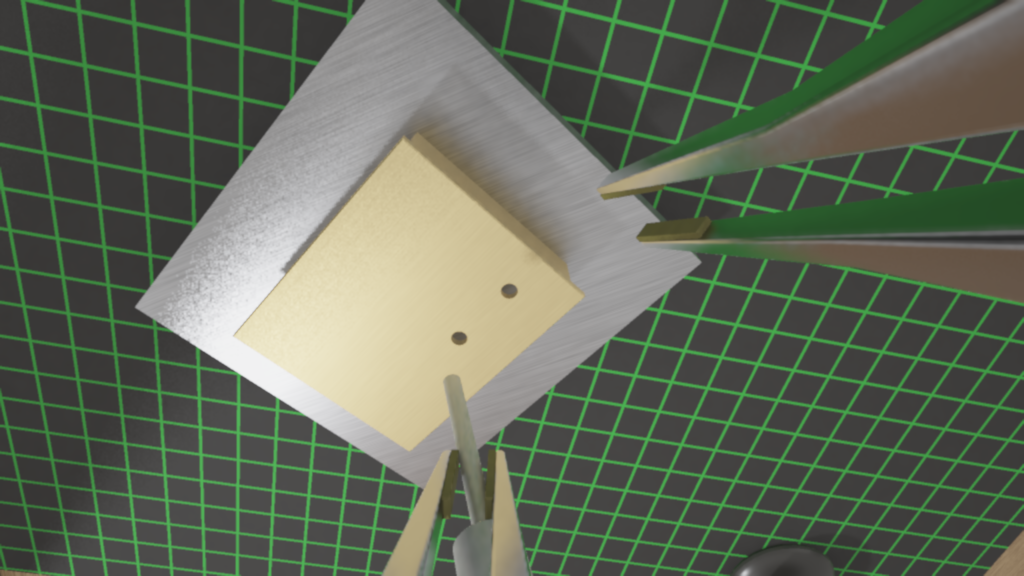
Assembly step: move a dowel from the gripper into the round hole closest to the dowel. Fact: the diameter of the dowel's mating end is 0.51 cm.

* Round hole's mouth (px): [459, 338]
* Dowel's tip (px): [451, 381]
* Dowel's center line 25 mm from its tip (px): [465, 444]
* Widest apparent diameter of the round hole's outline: 17 px
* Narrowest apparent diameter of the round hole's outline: 14 px
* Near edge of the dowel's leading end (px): [452, 374]
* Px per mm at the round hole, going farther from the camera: 2.5
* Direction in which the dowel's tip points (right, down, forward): [-0.22, -0.50, 0.83]
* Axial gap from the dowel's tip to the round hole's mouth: 3.4 cm
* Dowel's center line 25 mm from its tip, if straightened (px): [444, 442]
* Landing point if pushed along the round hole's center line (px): [459, 319]

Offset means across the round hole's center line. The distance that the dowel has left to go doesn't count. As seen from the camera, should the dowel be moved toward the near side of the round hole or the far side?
far

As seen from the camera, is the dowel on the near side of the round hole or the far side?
near

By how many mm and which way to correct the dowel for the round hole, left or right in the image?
1 mm right

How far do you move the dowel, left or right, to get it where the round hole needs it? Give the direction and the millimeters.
1 mm right

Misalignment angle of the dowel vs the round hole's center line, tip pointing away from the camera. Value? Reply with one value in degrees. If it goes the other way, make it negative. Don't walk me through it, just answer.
-1

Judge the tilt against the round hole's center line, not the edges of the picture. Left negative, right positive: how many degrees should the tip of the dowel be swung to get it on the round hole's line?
12°
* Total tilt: 12°
